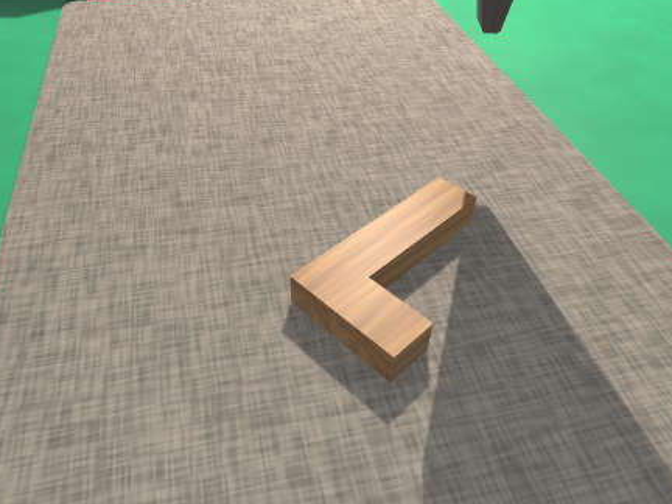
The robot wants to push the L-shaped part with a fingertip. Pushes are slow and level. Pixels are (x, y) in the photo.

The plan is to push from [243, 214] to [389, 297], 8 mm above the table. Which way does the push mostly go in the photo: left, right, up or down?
right

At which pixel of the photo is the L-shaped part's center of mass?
[386, 265]

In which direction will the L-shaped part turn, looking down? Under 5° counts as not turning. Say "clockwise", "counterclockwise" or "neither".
counterclockwise
